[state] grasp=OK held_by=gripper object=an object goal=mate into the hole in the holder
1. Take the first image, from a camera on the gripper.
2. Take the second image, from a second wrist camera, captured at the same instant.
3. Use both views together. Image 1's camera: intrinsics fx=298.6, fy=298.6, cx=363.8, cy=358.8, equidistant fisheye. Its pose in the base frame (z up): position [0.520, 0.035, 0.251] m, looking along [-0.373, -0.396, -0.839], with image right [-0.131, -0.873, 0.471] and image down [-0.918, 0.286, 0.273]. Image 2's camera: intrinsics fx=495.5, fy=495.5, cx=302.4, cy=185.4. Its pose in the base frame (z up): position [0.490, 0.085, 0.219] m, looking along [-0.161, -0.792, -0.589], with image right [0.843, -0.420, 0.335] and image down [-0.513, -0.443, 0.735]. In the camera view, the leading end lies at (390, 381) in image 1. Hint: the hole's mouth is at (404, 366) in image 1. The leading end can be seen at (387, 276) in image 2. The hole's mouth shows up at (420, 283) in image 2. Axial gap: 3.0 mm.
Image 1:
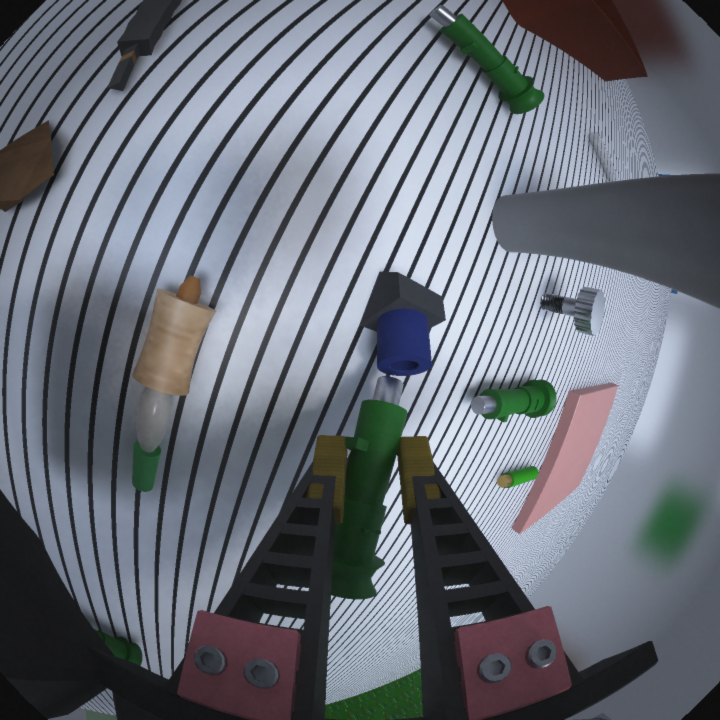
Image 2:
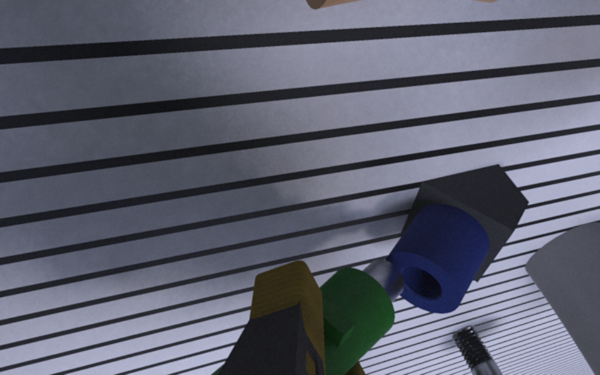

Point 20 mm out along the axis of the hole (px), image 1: (406, 434)
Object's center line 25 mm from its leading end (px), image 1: (371, 463)
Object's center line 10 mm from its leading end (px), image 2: (357, 305)
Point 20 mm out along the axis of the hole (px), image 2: (368, 366)
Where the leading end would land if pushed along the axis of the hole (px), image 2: (394, 266)
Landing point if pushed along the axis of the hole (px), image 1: (390, 371)
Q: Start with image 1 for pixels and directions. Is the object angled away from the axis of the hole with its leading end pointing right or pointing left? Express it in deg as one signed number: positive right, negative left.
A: 13
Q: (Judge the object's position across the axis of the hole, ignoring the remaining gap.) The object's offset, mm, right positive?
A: -4.2 mm
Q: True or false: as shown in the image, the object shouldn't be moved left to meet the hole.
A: True
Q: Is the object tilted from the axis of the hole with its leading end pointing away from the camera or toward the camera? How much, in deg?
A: Away, 2°
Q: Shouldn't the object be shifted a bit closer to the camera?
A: Yes
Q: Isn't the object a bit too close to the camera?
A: No
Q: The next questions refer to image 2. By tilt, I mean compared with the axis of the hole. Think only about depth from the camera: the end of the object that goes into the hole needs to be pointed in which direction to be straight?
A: Toward the camera
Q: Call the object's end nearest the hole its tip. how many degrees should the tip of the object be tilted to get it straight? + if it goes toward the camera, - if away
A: +10°
